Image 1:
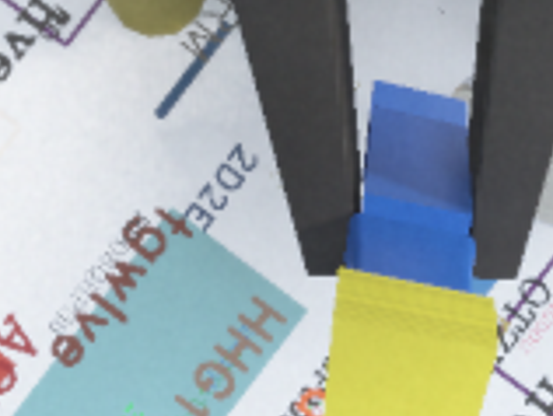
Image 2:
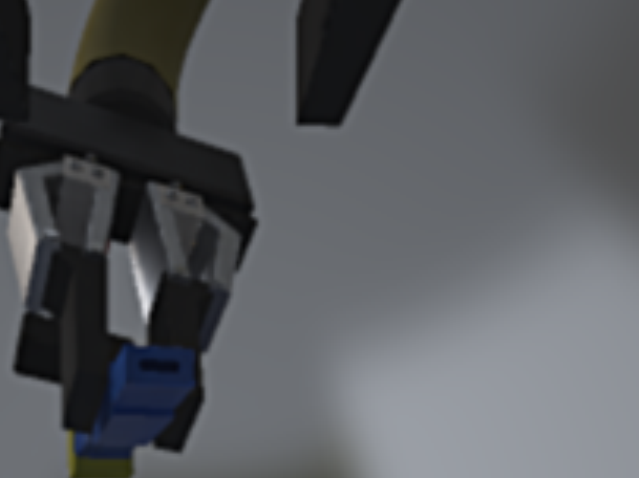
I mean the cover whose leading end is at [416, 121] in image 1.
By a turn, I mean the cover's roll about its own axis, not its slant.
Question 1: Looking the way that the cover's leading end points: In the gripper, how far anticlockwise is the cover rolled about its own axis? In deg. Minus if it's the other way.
-9.7

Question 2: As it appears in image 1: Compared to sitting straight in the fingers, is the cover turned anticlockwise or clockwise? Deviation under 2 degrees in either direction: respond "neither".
Clockwise

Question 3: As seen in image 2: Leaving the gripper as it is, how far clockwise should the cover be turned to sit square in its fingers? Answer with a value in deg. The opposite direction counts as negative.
+9.7
